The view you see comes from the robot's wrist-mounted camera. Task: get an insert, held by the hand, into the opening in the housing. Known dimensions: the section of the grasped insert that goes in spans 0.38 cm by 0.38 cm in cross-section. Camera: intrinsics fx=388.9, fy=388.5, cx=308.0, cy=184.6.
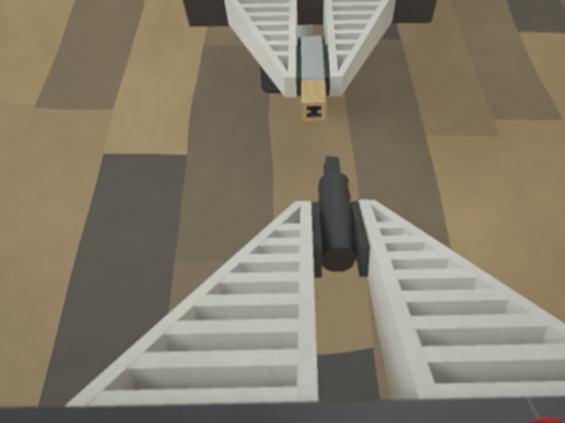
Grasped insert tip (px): (331, 161)
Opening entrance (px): (314, 111)
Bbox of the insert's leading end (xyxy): [323, 155, 338, 167]
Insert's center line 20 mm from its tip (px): (335, 214)
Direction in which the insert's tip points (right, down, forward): [-0.01, -0.69, 0.72]
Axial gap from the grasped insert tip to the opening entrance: 20 mm
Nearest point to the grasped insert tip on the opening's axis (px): (315, 159)
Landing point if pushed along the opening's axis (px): (327, 114)
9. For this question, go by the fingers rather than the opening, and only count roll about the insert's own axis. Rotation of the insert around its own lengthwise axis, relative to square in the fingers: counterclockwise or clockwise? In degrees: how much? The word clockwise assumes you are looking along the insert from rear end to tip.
9° clockwise
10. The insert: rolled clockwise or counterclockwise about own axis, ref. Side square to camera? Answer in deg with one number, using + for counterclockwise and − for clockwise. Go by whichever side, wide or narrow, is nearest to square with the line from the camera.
-14
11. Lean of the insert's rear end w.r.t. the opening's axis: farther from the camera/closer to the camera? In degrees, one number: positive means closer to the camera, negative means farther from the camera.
8
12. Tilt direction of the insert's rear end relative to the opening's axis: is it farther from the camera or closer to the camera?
Closer
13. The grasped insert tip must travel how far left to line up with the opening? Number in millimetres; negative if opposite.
4
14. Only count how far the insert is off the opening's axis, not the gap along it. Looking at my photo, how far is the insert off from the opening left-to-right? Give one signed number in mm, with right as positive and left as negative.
+4 mm
